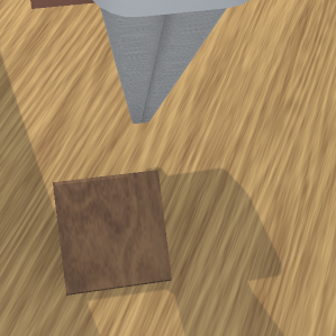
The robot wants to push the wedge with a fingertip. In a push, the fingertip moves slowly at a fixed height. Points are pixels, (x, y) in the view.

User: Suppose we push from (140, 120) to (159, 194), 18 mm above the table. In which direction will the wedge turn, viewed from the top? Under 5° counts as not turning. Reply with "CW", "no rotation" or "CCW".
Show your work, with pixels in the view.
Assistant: In the view, it goes mostly down.
The center of mass is at (110, 222). Projected to the push's height, it's at (110, 216).
The push's line passes right of the center of mass.
Pushing down, right of the center of mass, turns it clockwise.
Answer: CW
